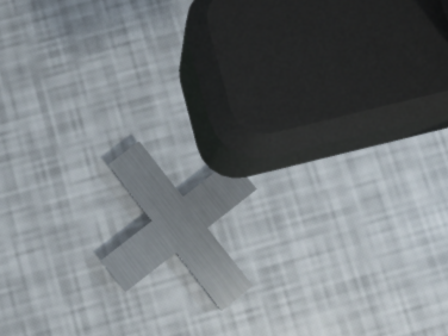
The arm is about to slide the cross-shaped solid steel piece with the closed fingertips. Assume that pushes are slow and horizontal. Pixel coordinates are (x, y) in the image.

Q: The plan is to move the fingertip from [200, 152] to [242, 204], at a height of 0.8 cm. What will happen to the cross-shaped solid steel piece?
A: It slides, and turns clockwise by about 30° (seen from above).
